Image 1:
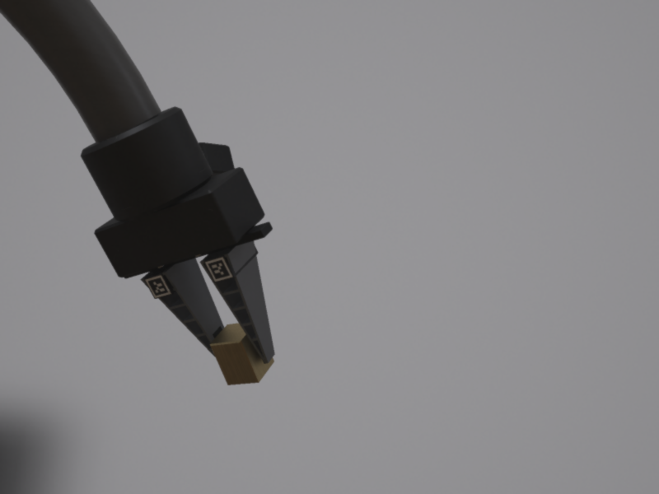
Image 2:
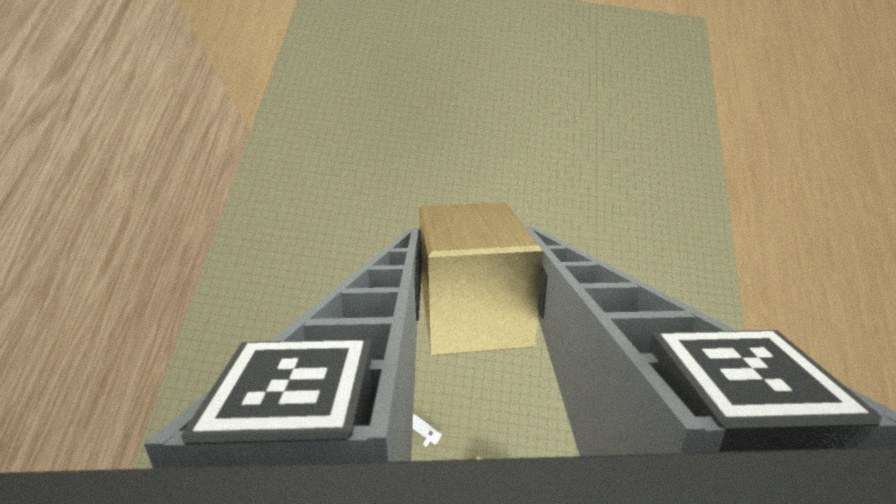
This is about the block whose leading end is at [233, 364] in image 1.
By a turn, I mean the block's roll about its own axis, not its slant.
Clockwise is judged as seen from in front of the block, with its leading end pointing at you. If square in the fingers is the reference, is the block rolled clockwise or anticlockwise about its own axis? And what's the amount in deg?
5.3 deg clockwise

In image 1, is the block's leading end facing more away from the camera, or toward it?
Toward

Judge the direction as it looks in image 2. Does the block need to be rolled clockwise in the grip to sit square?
Yes

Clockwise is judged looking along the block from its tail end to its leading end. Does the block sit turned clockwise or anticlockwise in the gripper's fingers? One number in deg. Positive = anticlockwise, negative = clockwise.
5.3
